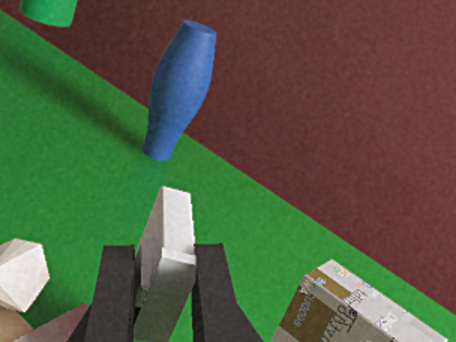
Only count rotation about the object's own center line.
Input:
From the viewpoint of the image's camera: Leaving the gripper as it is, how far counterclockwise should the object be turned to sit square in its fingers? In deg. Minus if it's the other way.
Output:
18
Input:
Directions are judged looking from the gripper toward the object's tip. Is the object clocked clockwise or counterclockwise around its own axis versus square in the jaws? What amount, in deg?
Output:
18 degrees clockwise
